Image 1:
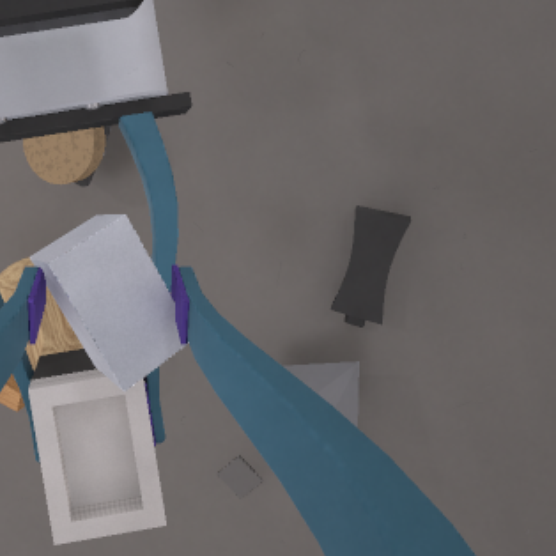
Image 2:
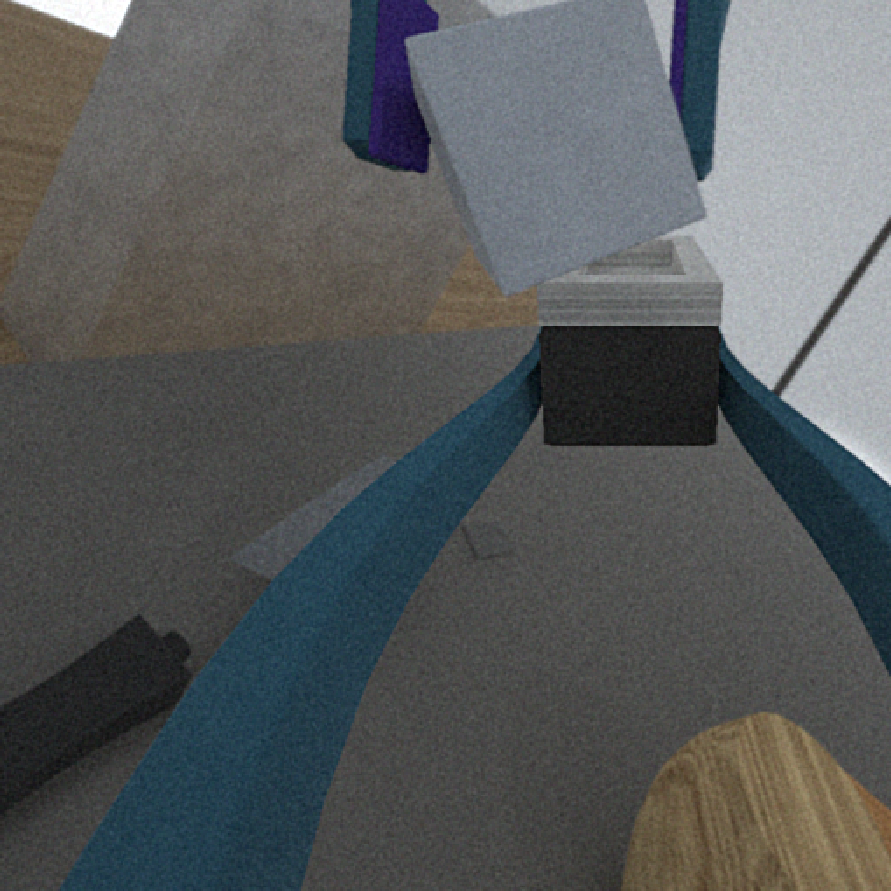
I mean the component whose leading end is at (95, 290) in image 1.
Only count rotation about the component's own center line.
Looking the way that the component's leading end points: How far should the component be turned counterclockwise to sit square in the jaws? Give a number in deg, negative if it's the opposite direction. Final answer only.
-31.2

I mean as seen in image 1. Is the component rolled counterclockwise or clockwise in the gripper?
counterclockwise

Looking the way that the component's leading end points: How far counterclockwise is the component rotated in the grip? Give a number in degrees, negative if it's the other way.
31.2
